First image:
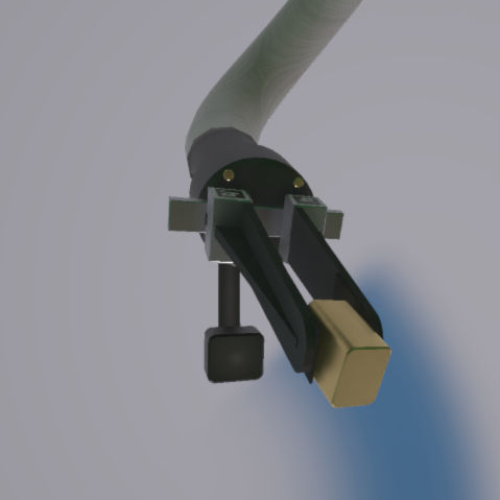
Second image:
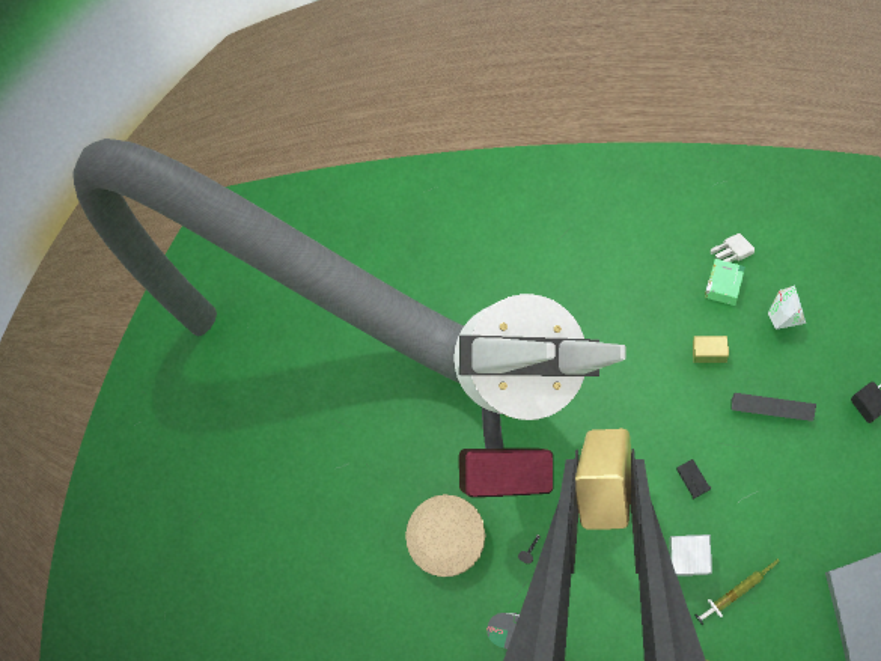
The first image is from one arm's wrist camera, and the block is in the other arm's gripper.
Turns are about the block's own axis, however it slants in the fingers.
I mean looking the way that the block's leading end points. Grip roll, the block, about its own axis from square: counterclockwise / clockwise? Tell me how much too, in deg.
counterclockwise, 6.0°
